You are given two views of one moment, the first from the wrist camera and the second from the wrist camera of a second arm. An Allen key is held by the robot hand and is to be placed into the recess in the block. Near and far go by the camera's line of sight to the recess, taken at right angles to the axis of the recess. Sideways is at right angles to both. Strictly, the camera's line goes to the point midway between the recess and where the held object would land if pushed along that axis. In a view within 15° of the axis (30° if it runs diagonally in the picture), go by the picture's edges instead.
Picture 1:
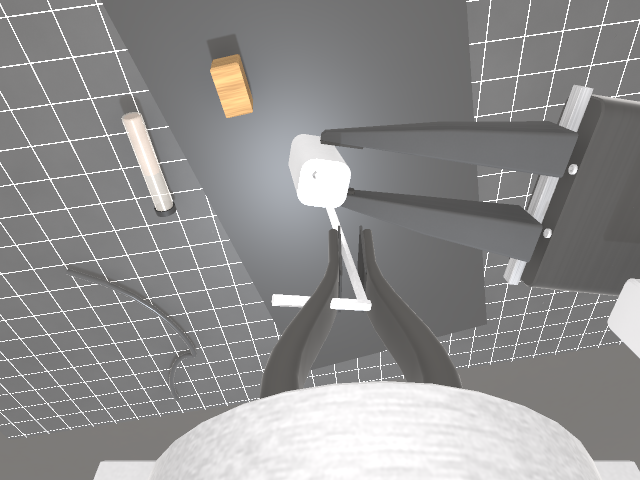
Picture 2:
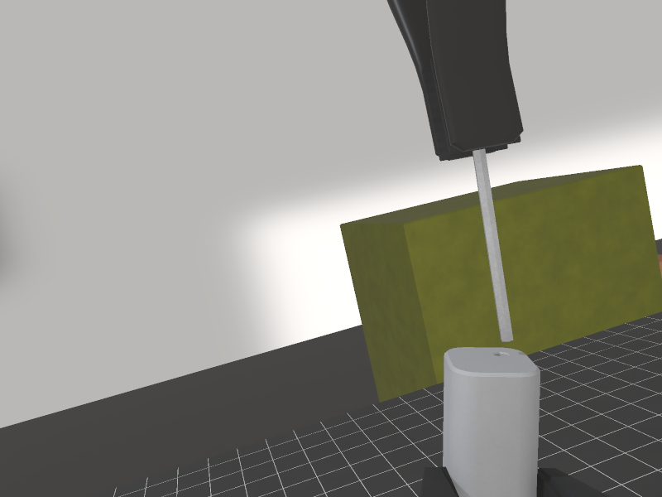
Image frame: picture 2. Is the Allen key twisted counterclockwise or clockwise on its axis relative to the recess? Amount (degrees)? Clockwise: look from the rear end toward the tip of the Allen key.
Hard to tell from this view: somewhere between 25° clockwise and 7° counterclockwise. A closer look or another angle would help.
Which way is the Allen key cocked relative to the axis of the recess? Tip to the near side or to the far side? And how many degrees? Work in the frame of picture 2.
far side, 6°
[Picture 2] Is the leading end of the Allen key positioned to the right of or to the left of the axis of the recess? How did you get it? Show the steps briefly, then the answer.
Tip at [507, 340], recess at [501, 354]
Gap along the axis ≈ 3.7 mm
Pushed straight in, it lands at [506, 354]
Its miss has a component of 5.5 px right
Scale that way ≈ 4.08 px/mm
Offset = 5.5 / 4.08 = 1.3 mm
Answer: right
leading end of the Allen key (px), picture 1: [318, 174]
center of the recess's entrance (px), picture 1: [316, 175]
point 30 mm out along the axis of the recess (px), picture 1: [327, 201]
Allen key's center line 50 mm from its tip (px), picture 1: [344, 248]
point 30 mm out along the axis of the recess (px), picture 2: [504, 237]
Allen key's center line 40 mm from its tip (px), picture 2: [484, 186]
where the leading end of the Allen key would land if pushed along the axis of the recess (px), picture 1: [317, 172]
